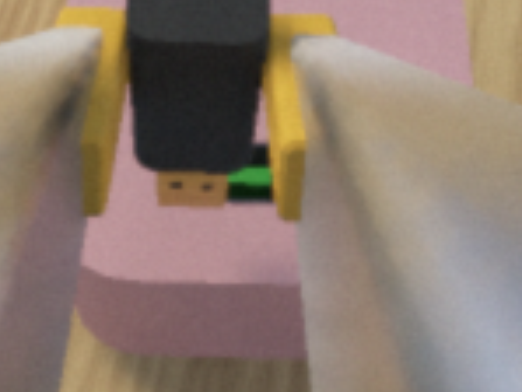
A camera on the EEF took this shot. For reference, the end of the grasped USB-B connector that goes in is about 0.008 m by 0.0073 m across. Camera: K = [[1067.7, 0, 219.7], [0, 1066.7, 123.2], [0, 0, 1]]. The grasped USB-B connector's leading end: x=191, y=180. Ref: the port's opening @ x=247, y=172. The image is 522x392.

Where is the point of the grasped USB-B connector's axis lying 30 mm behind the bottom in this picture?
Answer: x=197, y=37
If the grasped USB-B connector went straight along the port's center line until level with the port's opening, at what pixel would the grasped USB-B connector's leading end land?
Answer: x=190, y=207
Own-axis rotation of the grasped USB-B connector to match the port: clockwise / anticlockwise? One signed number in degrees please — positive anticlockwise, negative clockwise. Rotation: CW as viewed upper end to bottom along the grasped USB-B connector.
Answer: 0
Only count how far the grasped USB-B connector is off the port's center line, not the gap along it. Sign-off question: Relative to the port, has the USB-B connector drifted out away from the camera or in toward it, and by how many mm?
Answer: In toward the camera, 5.6 mm
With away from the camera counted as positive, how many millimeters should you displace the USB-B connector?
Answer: 5.6 mm
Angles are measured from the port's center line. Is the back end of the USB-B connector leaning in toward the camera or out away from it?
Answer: away
